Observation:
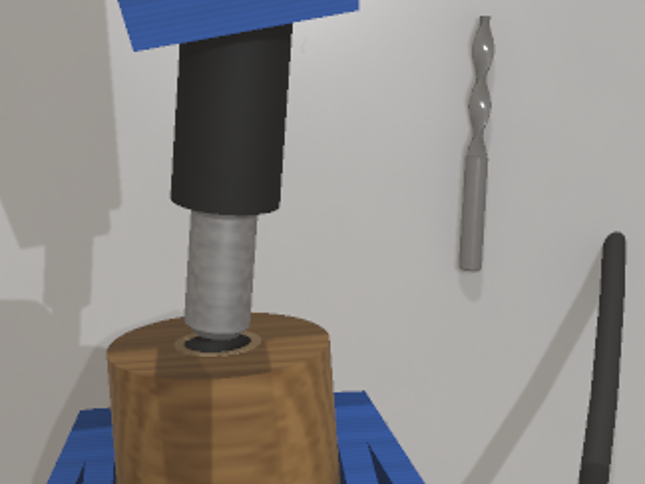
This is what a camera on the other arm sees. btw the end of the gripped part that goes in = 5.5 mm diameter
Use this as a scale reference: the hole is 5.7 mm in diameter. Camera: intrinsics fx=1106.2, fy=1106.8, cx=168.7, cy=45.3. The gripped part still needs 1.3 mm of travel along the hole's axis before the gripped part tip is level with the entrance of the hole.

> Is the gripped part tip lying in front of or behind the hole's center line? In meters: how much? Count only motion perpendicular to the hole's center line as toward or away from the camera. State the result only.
0.0013 m in front

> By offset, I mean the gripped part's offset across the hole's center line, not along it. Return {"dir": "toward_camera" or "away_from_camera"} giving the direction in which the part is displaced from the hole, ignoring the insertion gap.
{"dir": "toward_camera"}

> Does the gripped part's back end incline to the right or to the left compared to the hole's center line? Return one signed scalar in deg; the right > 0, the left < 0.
+8

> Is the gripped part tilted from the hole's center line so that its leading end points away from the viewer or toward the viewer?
away

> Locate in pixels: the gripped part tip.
(216, 331)

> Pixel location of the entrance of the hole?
(217, 342)

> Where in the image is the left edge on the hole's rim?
(183, 344)

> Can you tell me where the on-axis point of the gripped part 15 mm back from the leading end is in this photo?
(228, 153)

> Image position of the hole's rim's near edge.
(218, 352)

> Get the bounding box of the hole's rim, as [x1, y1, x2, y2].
[184, 332, 251, 353]

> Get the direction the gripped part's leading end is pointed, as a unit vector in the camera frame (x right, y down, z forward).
[-0.06, 0.99, 0.10]

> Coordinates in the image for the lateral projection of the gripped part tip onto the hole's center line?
(216, 326)
